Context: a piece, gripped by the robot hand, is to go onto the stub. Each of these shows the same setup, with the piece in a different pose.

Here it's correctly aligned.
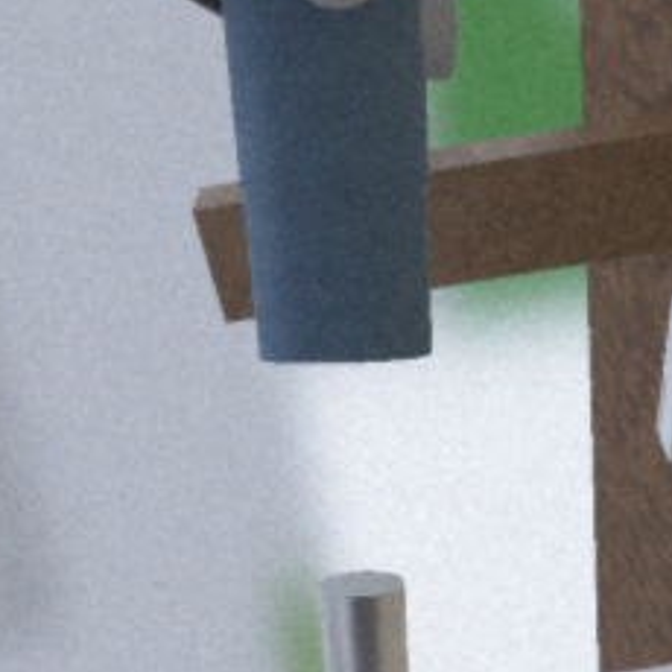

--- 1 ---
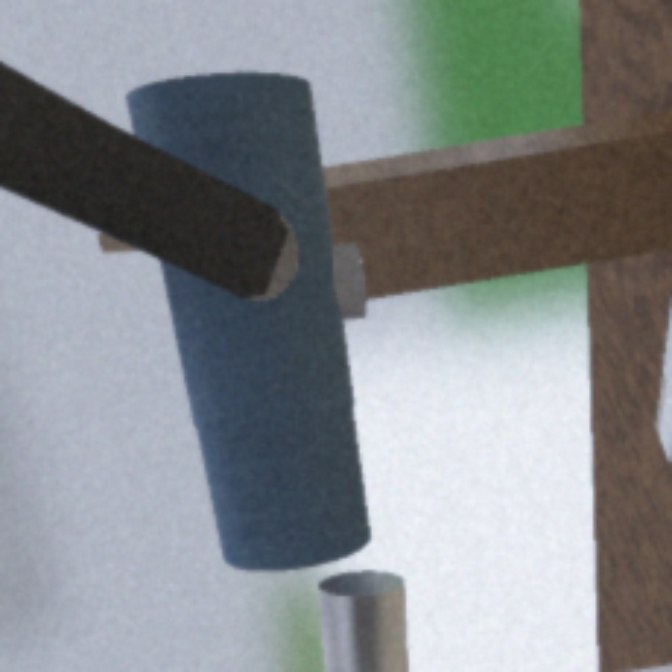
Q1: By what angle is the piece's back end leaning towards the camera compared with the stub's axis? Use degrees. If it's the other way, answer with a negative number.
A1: +0.3

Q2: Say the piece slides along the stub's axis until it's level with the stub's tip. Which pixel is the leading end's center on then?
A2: (300, 566)

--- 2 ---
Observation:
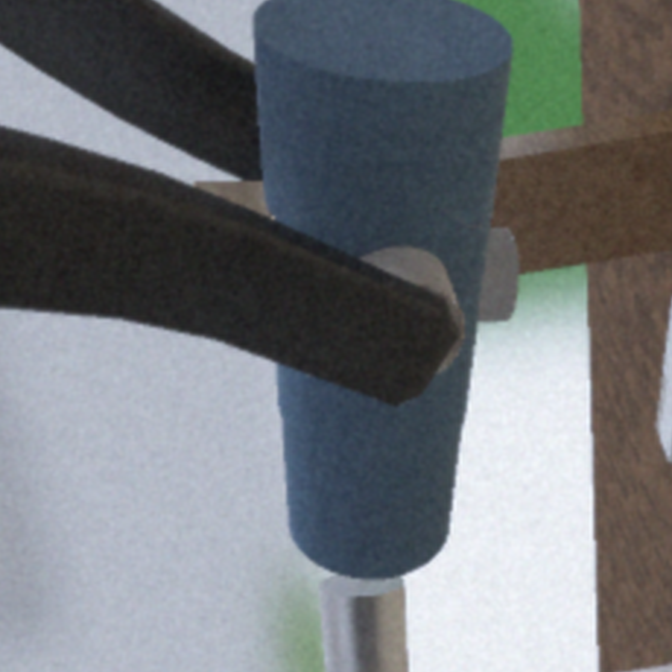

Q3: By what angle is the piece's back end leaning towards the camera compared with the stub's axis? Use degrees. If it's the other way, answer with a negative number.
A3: +30.2

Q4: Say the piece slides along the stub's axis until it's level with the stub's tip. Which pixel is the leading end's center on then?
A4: (373, 583)

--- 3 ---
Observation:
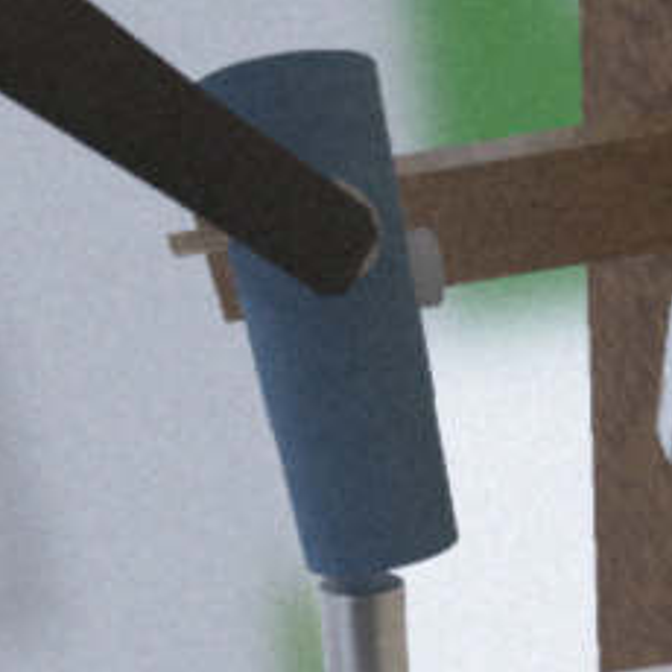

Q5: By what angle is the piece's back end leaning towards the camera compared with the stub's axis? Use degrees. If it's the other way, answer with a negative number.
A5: -2.7

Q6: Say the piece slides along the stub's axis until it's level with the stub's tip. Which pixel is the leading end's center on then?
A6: (384, 577)

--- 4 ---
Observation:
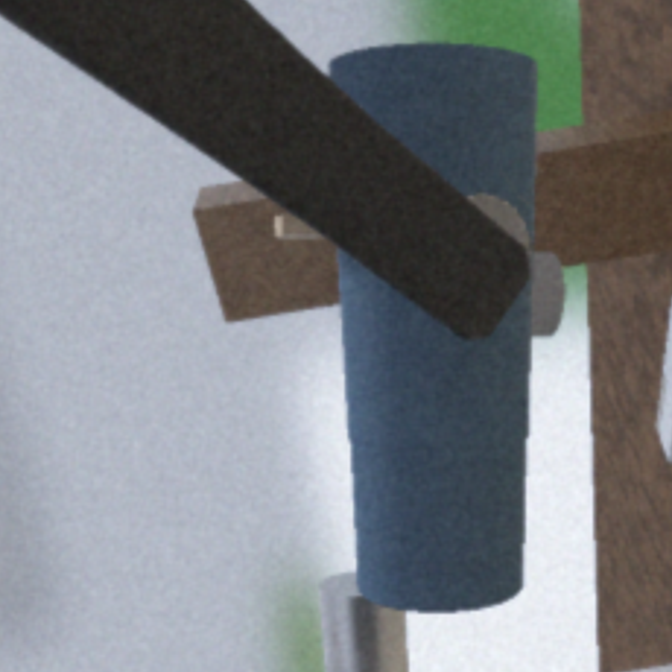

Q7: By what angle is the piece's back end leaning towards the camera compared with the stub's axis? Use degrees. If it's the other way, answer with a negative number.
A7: +0.3

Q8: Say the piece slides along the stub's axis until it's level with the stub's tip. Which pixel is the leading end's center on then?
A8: (441, 598)

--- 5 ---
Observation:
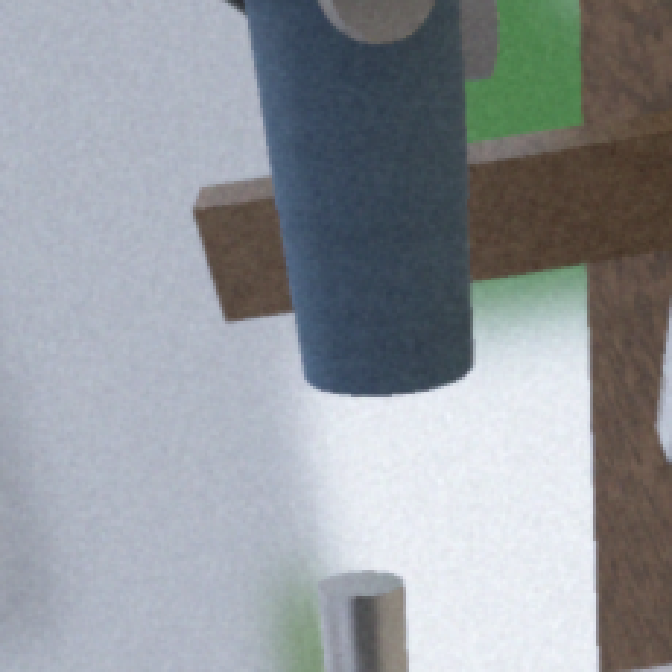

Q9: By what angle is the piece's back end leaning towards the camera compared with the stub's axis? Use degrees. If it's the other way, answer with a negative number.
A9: +11.5

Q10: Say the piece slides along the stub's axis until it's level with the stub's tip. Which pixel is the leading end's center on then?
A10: (400, 583)

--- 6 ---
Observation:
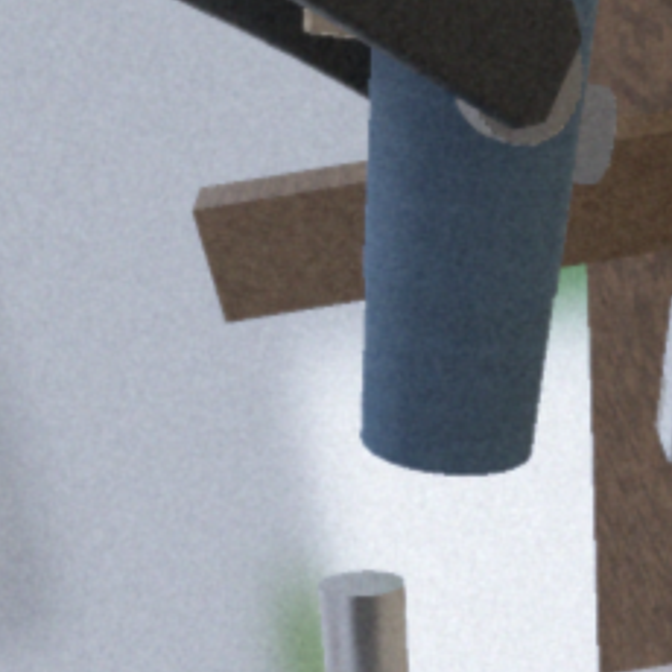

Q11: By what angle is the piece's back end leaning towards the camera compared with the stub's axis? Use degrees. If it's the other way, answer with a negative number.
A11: +10.2

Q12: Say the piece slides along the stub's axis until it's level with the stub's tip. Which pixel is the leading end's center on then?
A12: (450, 592)

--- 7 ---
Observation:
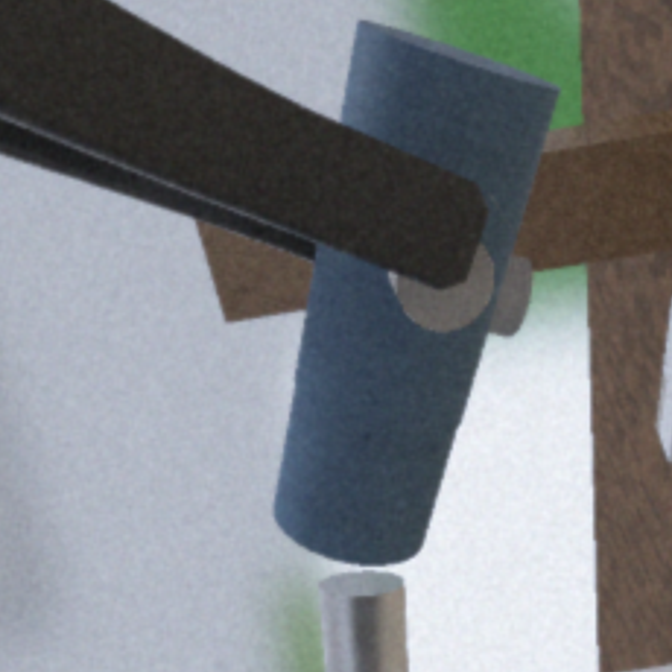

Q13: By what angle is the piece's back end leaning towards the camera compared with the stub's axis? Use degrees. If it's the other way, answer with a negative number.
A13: +16.0

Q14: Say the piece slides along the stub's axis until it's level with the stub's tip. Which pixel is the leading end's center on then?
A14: (352, 571)
